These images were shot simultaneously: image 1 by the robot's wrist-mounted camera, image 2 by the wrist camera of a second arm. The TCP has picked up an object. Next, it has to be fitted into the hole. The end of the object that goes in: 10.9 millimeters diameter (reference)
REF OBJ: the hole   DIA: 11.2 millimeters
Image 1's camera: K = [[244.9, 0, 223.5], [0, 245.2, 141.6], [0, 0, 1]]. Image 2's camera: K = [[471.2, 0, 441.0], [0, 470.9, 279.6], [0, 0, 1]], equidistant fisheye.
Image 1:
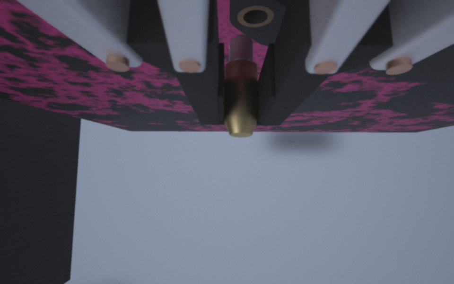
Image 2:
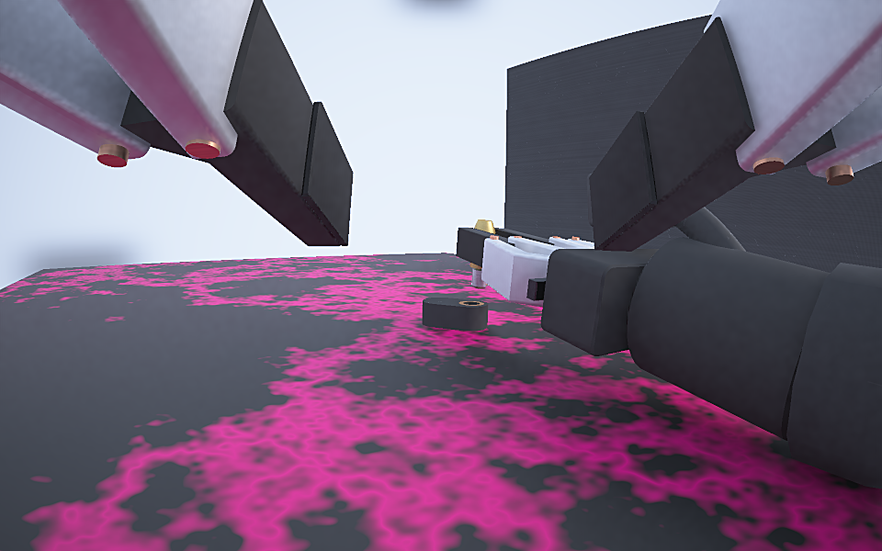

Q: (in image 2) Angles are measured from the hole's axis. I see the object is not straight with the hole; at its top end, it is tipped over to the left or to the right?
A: It is tipped to the right.

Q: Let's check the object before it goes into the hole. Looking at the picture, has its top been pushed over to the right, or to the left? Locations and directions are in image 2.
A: Right

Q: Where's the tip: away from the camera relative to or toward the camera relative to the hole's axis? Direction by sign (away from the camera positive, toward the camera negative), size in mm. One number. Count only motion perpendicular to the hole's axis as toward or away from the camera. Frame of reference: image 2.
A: 4.4

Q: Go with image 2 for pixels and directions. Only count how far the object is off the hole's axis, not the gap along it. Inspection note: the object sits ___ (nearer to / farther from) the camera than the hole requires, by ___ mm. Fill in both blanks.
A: Farther from, 4.4 mm

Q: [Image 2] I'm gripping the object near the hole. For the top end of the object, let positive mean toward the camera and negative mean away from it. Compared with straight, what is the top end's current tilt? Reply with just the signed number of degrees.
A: 5

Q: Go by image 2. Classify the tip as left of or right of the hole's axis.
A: right

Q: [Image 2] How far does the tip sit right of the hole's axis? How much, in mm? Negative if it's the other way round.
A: 4.8

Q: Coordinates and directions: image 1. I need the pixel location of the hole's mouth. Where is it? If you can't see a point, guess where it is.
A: (255, 17)

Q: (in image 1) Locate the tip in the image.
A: (241, 39)

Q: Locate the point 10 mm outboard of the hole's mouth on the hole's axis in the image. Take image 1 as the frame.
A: (255, 38)

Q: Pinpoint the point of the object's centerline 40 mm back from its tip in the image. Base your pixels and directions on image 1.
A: (240, 123)

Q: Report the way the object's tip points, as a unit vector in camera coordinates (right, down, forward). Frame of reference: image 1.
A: [0.02, -0.98, 0.19]

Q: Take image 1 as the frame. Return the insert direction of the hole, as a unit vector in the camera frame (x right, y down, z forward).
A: [0.02, -1.00, 0.08]

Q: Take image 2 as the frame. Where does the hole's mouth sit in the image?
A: (471, 303)

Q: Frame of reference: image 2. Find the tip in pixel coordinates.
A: (479, 287)

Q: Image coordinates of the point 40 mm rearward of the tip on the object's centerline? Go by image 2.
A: (484, 228)

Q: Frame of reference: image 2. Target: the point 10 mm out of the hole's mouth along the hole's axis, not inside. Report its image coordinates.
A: (472, 288)

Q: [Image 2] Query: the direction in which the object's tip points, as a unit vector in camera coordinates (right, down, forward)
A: [-0.07, 0.97, 0.23]

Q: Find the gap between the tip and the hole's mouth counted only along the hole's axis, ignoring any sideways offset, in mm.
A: 10.3 mm

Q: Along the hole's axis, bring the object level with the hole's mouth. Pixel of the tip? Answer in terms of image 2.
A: (478, 302)

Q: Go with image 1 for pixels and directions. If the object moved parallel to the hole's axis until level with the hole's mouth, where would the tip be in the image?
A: (241, 18)
